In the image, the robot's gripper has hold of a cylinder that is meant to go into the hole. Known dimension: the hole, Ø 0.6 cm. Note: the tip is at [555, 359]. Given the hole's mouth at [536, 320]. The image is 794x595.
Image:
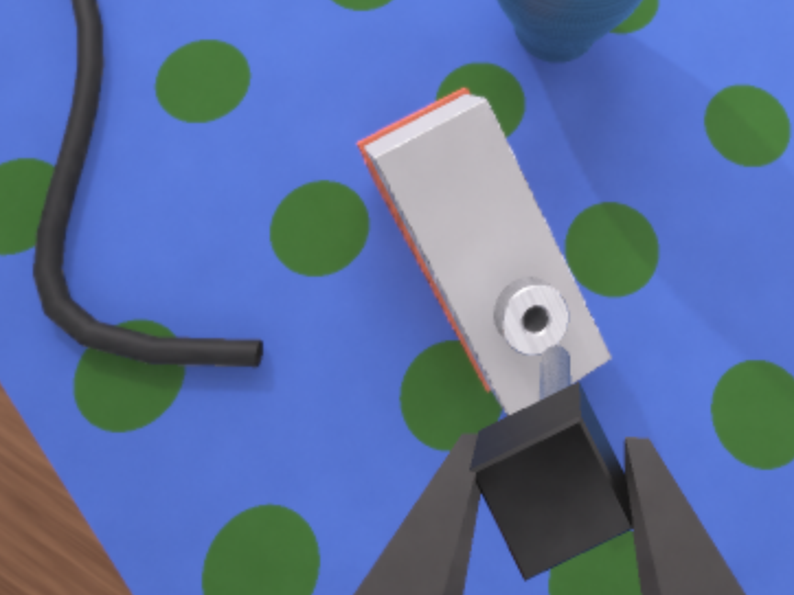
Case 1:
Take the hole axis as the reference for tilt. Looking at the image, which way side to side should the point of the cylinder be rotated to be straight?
Left

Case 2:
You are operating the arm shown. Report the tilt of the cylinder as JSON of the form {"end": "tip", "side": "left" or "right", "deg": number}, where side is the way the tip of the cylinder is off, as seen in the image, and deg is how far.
{"end": "tip", "side": "right", "deg": 19}

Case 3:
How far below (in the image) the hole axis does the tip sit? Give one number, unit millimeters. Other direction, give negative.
0.5

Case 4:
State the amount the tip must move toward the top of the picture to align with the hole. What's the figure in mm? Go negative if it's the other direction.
0.5

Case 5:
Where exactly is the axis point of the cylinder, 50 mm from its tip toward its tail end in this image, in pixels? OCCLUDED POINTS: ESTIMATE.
[553, 486]

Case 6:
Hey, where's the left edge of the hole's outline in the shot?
[523, 322]

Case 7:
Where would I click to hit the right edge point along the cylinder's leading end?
[570, 359]

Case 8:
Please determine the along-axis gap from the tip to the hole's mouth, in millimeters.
21.6 mm

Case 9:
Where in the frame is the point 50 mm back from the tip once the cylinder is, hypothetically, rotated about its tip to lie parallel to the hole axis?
[672, 489]

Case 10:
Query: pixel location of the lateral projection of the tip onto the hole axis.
[568, 354]

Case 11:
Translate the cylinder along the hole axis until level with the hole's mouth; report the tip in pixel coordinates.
[524, 324]
